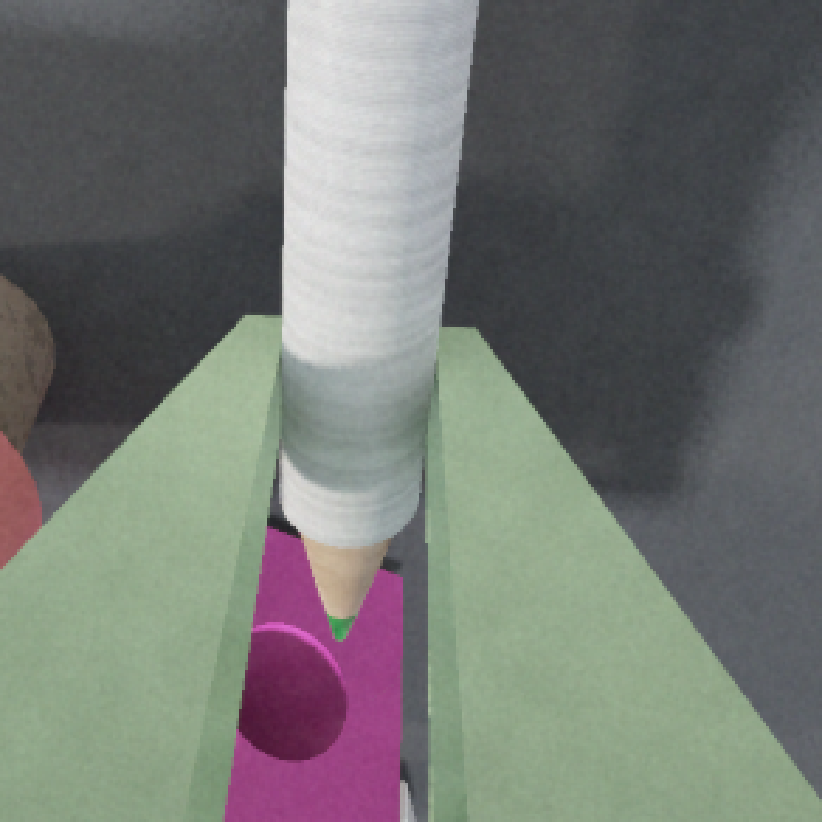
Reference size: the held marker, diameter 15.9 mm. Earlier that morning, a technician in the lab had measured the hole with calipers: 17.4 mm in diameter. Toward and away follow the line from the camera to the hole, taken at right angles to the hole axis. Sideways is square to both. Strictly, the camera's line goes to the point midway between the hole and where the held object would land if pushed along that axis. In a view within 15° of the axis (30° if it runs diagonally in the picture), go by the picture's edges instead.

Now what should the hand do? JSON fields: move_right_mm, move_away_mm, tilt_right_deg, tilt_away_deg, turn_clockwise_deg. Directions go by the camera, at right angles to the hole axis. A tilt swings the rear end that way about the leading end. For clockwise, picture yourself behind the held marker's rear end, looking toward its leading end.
{"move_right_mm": -1.1, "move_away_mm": -3.7, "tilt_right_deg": 21, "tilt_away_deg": 14, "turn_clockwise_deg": 0}
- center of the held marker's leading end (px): [340, 634]
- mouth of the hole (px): [286, 688]
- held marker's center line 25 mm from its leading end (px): [349, 495]
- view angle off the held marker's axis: 35 degrees
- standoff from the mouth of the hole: 9.1 mm
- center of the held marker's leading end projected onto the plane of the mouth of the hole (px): [308, 675]
